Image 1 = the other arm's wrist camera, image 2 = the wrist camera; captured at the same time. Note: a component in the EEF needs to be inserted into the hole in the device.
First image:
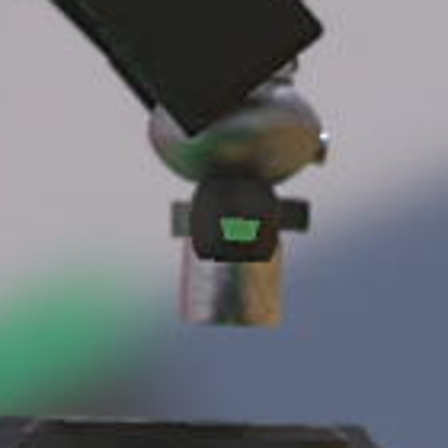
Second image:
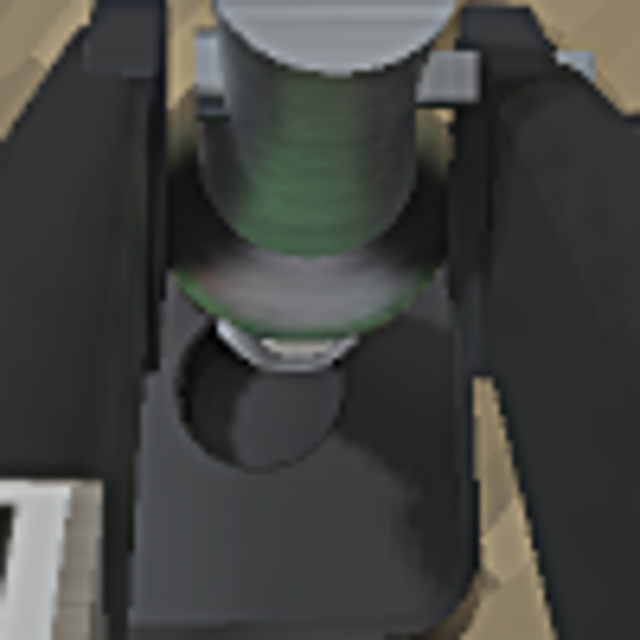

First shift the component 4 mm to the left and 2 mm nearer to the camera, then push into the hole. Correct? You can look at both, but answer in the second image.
Not yet. Tilt the component's back end 6.9° to the left and 2.2° further from the camera, pivoting on its tip. Then make that move, and push it straight in.

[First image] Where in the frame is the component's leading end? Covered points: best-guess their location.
(229, 323)

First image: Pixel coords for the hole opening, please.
(199, 421)

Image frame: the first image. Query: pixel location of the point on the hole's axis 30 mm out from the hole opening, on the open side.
(205, 187)

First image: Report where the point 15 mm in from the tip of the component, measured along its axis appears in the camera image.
(233, 202)

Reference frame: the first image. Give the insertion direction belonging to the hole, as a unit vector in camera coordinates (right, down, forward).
[-0.03, 1.00, 0.03]

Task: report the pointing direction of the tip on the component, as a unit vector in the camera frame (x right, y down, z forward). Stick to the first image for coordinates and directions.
[-0.02, 0.99, 0.16]

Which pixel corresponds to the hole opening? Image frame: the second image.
(260, 386)

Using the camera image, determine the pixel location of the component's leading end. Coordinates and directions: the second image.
(289, 299)

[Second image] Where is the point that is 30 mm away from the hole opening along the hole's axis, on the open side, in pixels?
(219, 265)

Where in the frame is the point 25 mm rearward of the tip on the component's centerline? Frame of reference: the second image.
(304, 183)

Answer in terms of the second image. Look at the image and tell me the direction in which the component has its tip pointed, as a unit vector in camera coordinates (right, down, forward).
[-0.06, 0.39, 0.92]

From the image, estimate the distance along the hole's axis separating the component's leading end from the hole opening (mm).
12

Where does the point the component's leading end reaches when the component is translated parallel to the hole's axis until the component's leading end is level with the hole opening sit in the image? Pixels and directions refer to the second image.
(302, 346)

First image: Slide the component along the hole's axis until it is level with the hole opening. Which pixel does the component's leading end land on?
(227, 422)

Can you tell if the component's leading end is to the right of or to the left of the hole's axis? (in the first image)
right
